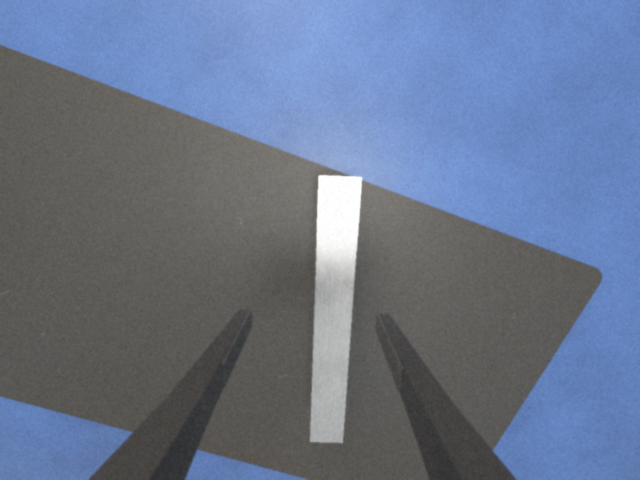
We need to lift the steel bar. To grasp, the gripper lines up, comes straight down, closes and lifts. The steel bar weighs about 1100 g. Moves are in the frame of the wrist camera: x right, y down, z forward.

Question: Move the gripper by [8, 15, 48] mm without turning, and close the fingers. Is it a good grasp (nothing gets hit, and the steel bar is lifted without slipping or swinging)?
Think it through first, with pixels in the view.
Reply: Open fingertips: [279, 318] and [372, 321]
Their height above the table: 12 mm
Way in: clear.
The fingers overlap it by 19 mm from their tips.
Width at the pads: 23 mm
Once gripped, the pads press on it head-on.
Weight: about 1100 g
Center of mass: [331, 314], 7 mm horizontally from the middle of where it's gripped
The pads can hold that.
Answer: Yes.
